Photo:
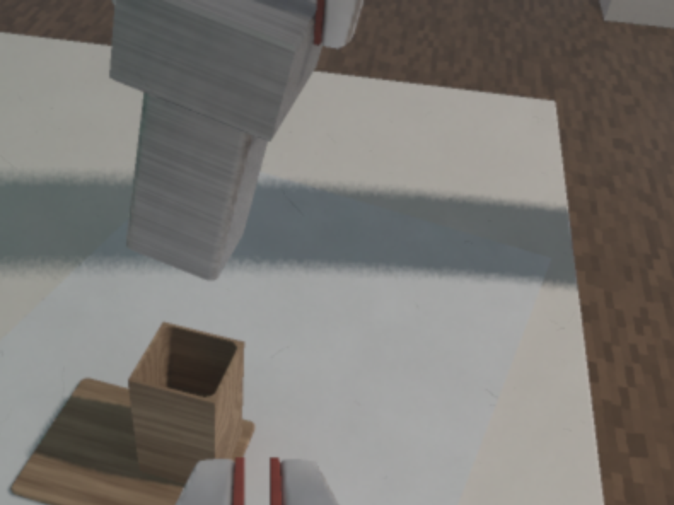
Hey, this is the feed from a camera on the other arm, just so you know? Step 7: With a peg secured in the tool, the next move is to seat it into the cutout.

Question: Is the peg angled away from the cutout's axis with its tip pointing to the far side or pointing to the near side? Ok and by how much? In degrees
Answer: 4.3° to the far side
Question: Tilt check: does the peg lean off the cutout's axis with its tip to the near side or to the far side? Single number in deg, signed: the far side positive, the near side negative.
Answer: 4.3
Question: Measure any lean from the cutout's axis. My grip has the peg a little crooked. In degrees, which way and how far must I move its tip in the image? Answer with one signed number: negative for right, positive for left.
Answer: -10.5°
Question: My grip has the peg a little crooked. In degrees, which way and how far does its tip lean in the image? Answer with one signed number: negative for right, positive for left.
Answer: 10.5°
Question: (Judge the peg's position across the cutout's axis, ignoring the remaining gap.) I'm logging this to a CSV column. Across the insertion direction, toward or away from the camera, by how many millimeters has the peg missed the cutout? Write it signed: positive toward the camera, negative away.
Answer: 20.4
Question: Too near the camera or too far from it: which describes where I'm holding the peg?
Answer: Too near the camera.
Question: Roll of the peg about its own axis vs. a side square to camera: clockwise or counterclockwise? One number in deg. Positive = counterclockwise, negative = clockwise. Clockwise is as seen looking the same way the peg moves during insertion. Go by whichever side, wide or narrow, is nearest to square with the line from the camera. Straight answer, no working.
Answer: -14.3
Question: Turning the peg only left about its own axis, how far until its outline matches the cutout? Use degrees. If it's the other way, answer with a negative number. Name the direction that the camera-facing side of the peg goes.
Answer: 0.0
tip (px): (186, 237)
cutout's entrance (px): (187, 360)
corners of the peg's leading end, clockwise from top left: (160, 193), (246, 228), (214, 283), (122, 246)
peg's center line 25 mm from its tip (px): (198, 175)
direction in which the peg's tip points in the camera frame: [-0.22, 0.60, 0.77]
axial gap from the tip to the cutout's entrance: 79.0 mm
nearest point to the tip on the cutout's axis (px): (180, 202)
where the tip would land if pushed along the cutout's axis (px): (193, 395)
